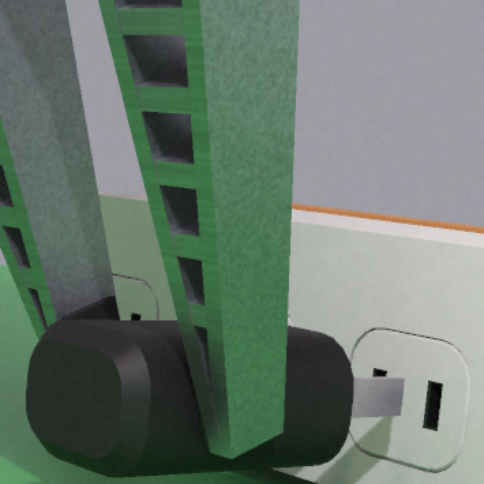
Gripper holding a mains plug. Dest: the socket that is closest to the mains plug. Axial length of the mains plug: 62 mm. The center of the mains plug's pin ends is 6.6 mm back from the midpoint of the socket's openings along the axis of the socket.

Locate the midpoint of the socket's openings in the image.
(404,399)
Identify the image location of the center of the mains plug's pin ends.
(373,389)
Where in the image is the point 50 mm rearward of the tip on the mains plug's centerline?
(137,395)
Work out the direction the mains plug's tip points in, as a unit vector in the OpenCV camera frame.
[0.82, -0.01, 0.57]
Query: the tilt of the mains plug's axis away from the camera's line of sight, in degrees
44°
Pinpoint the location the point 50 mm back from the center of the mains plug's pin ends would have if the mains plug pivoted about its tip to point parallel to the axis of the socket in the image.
(137,395)
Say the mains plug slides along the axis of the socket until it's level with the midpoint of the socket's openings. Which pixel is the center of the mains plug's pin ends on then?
(400,388)
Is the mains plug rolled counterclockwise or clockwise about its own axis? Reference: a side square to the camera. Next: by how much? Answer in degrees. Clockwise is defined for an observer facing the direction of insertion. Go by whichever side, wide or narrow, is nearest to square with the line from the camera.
Clockwise, 11°
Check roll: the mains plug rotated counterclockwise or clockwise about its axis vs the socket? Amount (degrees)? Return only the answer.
0°
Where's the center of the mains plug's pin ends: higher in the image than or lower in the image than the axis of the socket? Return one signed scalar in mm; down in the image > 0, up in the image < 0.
-1.8
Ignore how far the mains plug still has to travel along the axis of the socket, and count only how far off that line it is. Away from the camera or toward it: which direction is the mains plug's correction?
Toward the camera.
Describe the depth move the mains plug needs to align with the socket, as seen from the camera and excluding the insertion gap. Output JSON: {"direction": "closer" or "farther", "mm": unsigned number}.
{"direction": "closer", "mm": 0.9}
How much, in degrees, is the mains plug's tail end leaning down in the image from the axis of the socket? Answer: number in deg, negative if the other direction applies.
0
